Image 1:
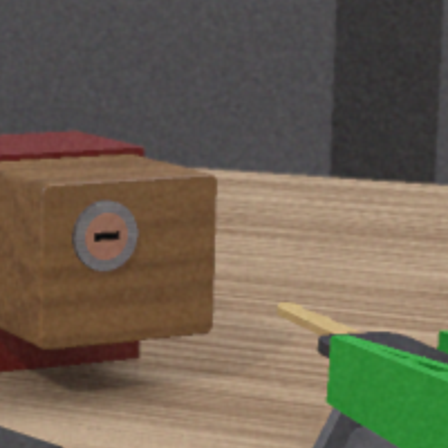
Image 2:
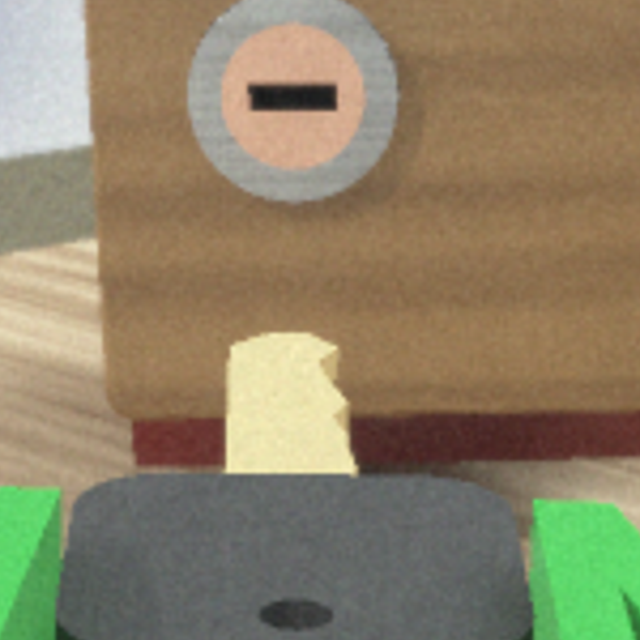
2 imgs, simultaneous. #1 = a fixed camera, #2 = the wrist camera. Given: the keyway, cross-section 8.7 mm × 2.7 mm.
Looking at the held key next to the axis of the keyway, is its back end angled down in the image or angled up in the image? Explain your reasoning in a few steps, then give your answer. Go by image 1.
Tip at [283, 306]
20 mm back along its center line: [331, 329]
If it were straight, that would be at [329, 322]
The difference has a component of 6.0 px down in the image
At about 4.1 px/mm, that's 6.0 / 4.1 = 1.5 mm
Its back end leans asin(1.5 / 20) = 4° that way, so its tip points up in the image
Answer: down
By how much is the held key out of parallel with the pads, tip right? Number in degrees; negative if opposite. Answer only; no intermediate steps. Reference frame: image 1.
-2
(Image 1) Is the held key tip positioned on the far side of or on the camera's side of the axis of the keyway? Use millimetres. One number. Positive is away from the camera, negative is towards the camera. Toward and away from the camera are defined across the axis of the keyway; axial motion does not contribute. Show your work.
Tip at [283, 306], keyway at [106, 236]
Gap along the axis ≈ 88.0 mm
Pushed straight in, it lands at [112, 248]
Its miss has a component of 9.9 px away from the camera
Scale that way ≈ 2.94 px/mm
Offset = 9.9 / 2.94 = 3.4 mm
Answer: 3.4
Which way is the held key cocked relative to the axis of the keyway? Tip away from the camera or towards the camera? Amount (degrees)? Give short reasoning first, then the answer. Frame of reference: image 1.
If it were straight, the held key would be seen about 36° from end-on
It's seen about 40° from end-on
Its back end leans 40 - 36 = 4° away from the camera, so its tip points towards the camera
Answer: 4° towards
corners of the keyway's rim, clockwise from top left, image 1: [93, 232], [119, 230], [119, 239], [93, 241]
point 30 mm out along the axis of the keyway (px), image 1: [158, 253]
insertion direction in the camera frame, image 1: [-0.36, -0.15, 0.92]
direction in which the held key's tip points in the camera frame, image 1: [-0.39, -0.23, 0.89]
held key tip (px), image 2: [289, 347]
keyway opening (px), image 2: [292, 97]
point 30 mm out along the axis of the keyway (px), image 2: [282, 149]
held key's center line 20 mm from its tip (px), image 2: [291, 451]
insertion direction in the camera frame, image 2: [-0.01, -0.36, 0.93]
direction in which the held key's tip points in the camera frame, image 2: [-0.05, -0.44, 0.90]
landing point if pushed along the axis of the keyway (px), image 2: [316, 134]
